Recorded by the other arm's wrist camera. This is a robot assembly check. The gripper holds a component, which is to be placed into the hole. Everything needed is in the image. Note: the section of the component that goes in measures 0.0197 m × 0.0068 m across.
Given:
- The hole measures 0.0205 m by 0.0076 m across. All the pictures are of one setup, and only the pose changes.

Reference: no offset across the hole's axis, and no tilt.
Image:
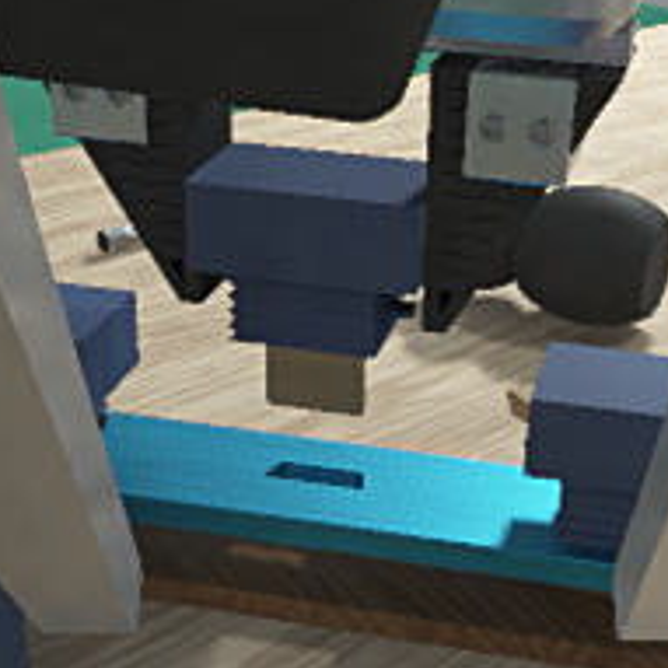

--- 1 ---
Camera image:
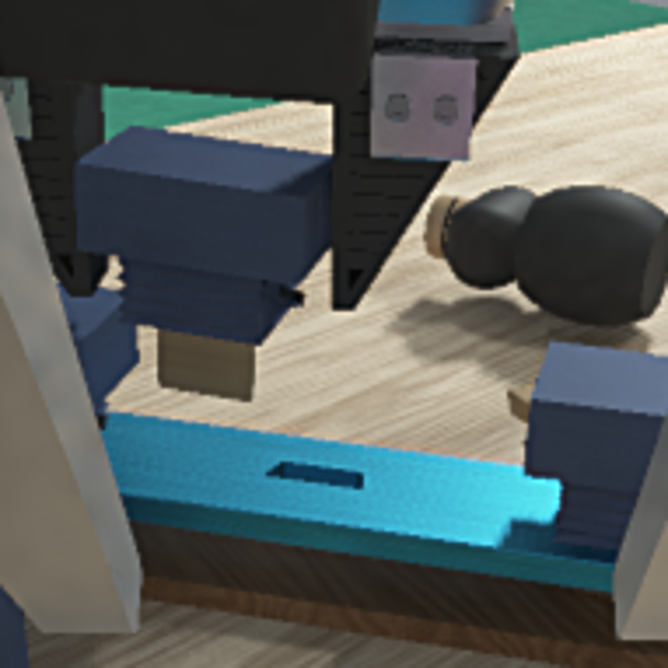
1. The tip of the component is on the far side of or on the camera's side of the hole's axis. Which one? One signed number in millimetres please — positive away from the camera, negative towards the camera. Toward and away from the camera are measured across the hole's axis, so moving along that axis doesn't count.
+6.6

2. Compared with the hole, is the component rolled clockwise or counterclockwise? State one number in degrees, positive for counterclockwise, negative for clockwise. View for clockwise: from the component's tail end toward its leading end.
0

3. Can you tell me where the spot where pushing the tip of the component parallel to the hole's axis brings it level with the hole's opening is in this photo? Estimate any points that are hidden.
(211,459)

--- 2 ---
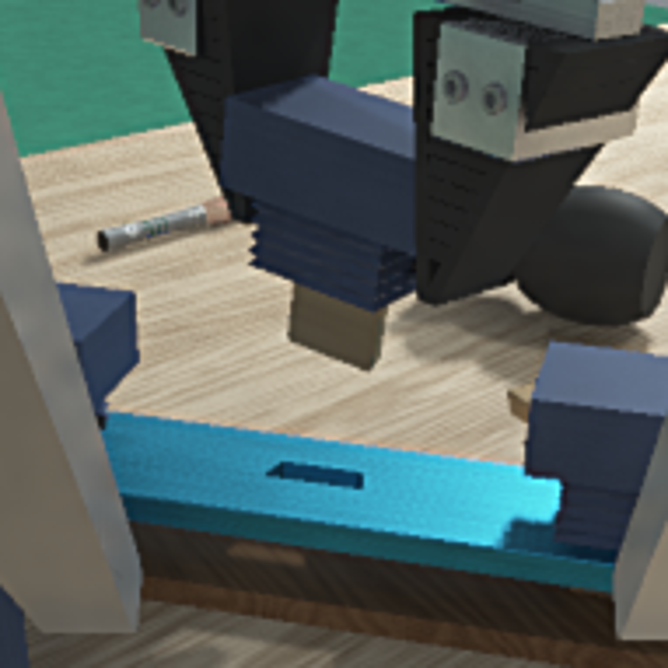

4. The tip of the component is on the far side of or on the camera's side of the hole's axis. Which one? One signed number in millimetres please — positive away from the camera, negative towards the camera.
+3.9

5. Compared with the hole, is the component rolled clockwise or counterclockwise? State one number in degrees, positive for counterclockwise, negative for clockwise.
-18

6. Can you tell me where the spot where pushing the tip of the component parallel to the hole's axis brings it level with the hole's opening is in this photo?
(333,466)

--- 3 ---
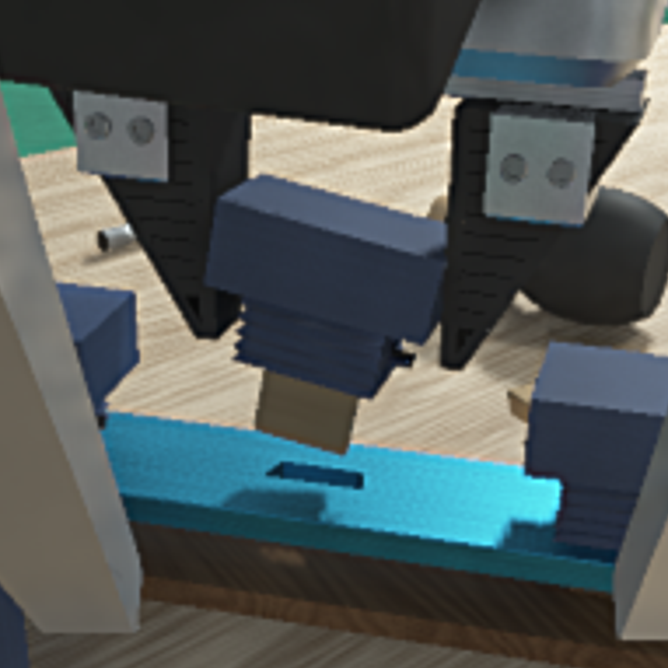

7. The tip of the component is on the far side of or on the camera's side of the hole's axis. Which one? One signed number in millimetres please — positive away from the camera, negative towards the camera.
+0.7

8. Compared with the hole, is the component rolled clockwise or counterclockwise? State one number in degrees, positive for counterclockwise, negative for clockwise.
0

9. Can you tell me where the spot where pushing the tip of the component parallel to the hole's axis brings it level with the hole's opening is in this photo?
(302,472)

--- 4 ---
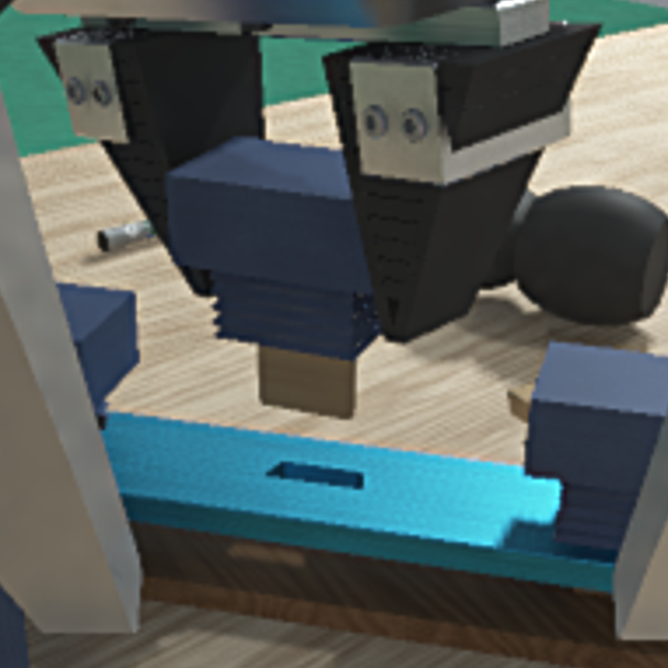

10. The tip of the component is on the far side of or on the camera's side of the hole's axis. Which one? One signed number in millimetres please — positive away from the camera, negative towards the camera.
-5.3

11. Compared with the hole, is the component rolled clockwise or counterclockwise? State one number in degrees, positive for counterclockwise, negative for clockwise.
-8

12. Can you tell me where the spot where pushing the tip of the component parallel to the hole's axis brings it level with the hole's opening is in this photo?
(310,486)

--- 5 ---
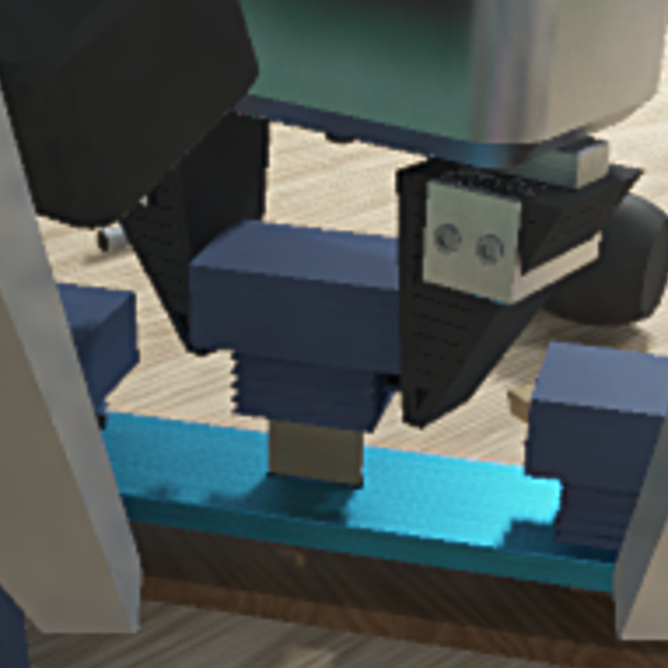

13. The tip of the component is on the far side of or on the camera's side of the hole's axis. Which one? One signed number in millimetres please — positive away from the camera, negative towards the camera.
0.0

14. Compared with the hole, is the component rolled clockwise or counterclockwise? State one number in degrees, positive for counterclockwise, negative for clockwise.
0

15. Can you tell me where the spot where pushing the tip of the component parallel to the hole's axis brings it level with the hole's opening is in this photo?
(317,474)

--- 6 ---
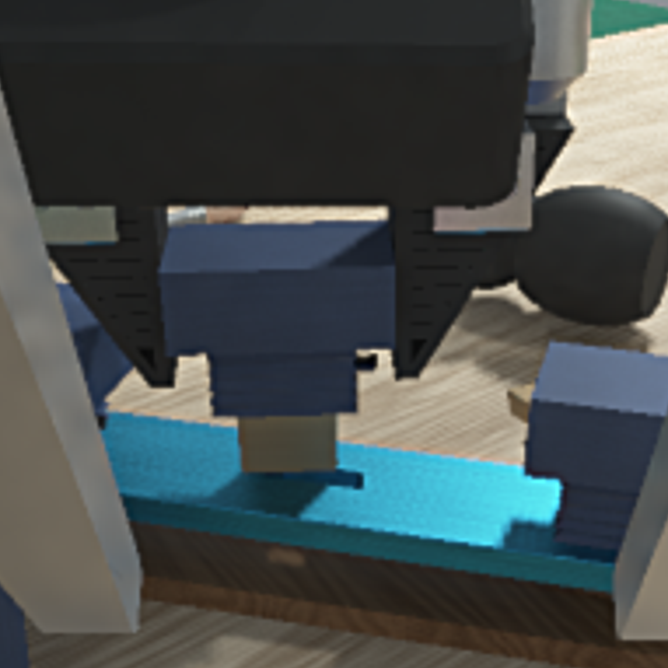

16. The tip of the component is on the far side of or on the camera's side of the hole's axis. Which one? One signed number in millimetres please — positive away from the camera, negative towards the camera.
+1.5

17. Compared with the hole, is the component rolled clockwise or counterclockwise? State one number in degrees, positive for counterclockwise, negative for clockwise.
+16

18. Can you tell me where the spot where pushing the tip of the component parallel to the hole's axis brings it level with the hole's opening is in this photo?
(289,470)

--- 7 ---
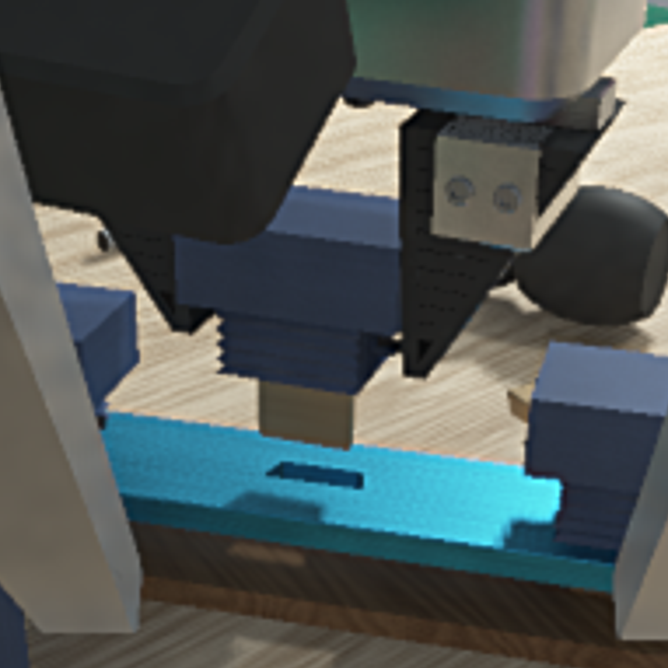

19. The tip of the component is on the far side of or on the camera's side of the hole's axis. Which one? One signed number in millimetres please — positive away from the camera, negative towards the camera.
-0.6

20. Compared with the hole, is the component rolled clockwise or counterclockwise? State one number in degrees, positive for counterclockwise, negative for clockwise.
-4

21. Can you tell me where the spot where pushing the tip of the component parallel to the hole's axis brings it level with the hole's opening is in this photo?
(309,475)
